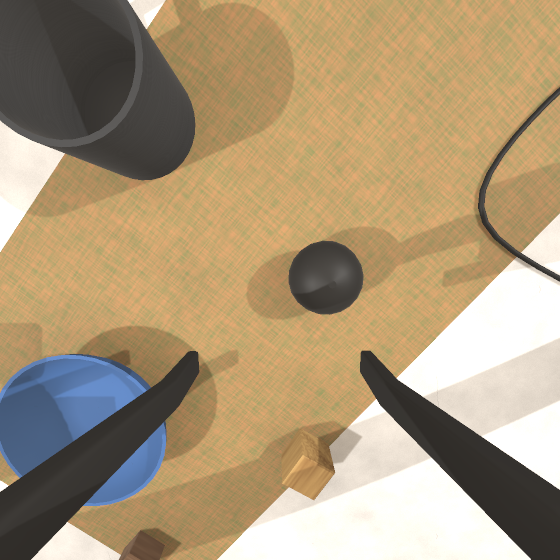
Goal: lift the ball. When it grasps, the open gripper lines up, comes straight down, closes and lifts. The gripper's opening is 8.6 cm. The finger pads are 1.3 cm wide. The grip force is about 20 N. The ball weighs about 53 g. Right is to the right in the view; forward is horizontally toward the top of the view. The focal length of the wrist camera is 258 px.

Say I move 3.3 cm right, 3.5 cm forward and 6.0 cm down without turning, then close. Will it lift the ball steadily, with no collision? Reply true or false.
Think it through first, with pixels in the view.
Open fingertips: (265, 279) and (381, 278)
Their height above the table: 3.2 cm
Way in: clear.
The fingers overlap it by 2.3 cm from their tips.
Width at the pads: 5.4 cm
Once gripped, the pads press on it about 10° from head-on.
Weight: about 53 g
Center of mass: (324, 277), 0.1 cm horizontally from the middle of where it's gripped
The pads can hold that.
Answer: true

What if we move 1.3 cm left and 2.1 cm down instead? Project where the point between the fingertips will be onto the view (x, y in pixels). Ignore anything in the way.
(259, 345)

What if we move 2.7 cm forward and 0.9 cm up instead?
(279, 319)

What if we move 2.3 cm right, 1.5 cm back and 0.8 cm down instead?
(319, 379)

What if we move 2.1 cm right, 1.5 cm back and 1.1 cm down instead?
(314, 377)

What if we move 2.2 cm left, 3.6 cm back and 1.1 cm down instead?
(243, 408)

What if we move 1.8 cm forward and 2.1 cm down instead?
(279, 316)

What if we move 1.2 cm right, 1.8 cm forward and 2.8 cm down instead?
(299, 313)

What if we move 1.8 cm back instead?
(279, 393)
